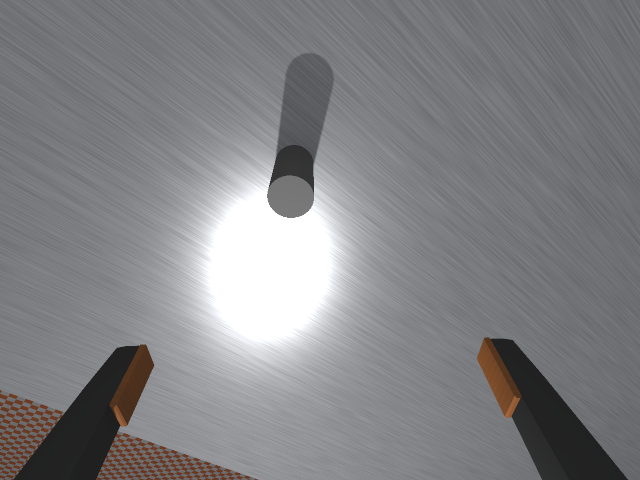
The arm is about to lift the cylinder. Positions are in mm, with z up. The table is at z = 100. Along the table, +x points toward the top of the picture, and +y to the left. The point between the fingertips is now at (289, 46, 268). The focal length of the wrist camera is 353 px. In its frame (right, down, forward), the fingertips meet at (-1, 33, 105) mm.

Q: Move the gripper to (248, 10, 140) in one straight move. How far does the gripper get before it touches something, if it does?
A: All the way
